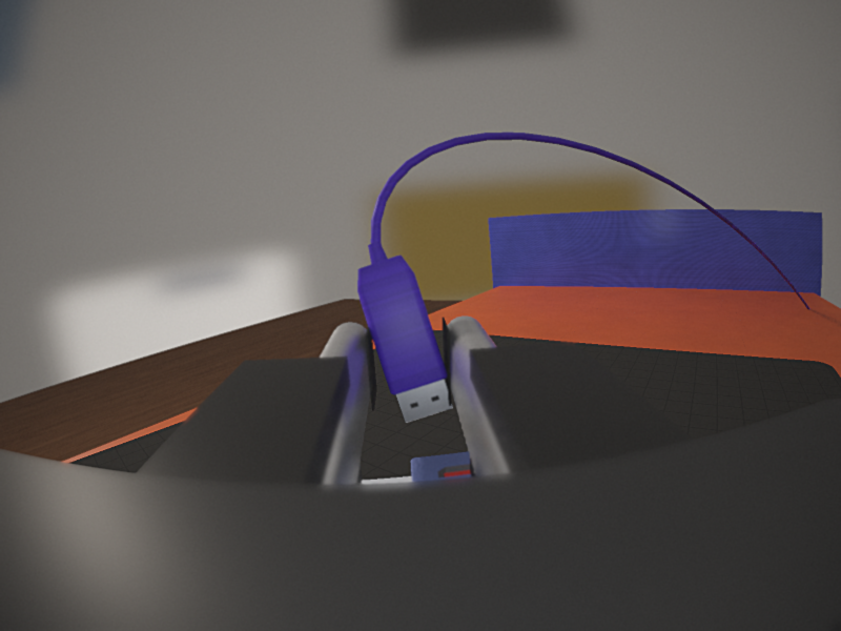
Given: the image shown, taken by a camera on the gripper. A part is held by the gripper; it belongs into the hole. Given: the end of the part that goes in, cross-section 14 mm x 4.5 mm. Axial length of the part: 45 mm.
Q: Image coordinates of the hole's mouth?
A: (465, 469)
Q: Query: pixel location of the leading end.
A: (429, 414)
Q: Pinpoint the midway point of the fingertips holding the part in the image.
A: (408, 354)
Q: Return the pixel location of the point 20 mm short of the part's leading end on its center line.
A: (407, 348)
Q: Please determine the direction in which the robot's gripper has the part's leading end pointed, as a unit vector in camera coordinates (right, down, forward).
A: [0.31, 0.95, -0.01]
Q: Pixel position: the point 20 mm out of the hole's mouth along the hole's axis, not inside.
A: (461, 400)
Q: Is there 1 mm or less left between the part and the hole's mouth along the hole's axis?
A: No
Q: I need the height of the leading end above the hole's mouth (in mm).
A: 9 mm
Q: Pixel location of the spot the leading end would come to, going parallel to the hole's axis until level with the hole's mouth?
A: (432, 442)
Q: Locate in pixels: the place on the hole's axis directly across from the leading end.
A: (463, 438)
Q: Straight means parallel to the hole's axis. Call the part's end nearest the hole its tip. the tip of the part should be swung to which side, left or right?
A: left
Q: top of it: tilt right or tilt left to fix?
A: right
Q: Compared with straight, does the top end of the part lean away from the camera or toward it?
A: away
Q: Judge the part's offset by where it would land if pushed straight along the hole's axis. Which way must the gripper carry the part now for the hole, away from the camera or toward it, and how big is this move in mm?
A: Toward the camera, 16 mm.
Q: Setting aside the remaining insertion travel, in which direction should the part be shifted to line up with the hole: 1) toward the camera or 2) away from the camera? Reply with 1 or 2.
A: 1
